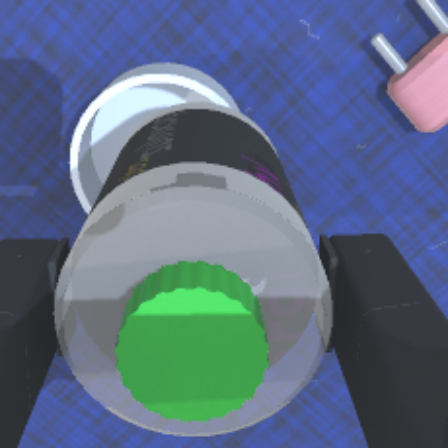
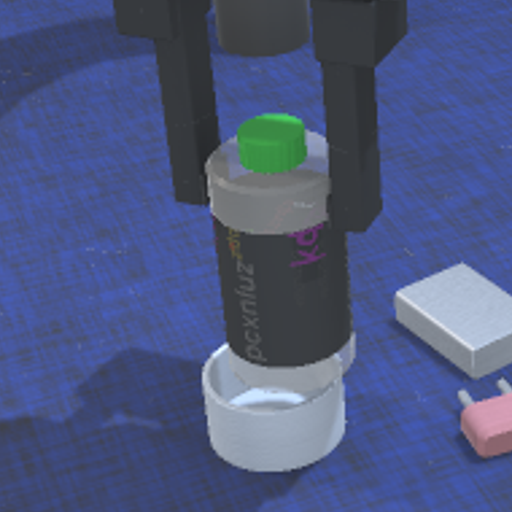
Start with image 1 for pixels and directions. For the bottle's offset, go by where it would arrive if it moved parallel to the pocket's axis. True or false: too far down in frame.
True

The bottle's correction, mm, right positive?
-12 mm
